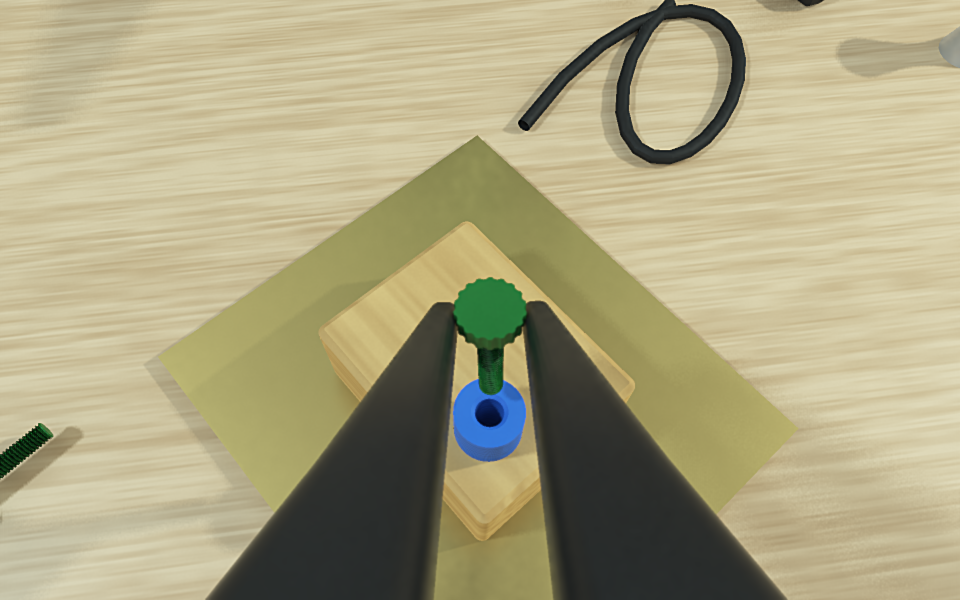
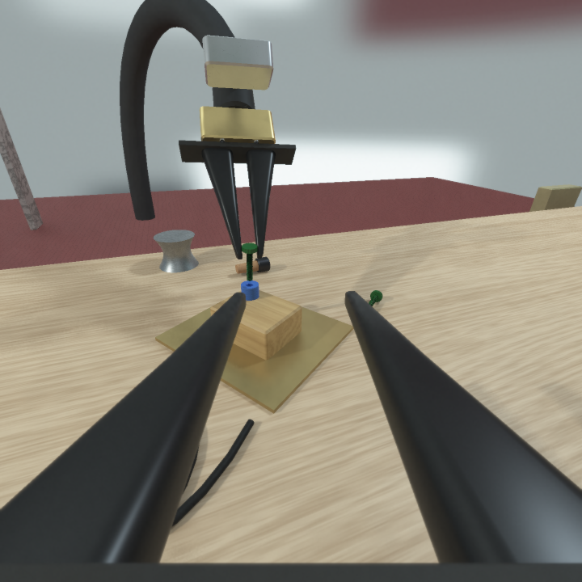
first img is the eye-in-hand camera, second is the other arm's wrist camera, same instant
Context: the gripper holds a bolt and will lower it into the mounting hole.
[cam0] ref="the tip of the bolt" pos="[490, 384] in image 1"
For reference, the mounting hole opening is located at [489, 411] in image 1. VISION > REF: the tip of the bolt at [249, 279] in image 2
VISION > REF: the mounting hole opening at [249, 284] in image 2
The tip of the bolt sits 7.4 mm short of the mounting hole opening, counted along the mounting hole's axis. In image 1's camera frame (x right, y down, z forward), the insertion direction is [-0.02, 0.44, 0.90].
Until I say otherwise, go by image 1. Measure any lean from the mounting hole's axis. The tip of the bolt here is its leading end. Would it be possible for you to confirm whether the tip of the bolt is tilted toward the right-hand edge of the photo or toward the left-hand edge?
It is tilted toward the right-hand edge.
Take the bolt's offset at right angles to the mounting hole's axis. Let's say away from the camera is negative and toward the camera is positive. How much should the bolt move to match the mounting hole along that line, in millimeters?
+4 mm
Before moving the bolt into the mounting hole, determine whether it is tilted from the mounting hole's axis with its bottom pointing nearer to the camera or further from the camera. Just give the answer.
Nearer
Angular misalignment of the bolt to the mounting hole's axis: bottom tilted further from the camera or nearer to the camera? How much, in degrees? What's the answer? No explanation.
Nearer, 5°
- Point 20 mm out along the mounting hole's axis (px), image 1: [492, 383]
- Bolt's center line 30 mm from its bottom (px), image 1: [490, 321]
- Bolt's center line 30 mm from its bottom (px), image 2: [249, 251]
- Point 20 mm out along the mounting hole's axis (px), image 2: [248, 265]
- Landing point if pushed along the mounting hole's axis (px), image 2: [250, 286]
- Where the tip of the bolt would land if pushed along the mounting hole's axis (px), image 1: [489, 394]
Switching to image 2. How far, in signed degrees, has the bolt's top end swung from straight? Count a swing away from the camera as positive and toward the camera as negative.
-5°
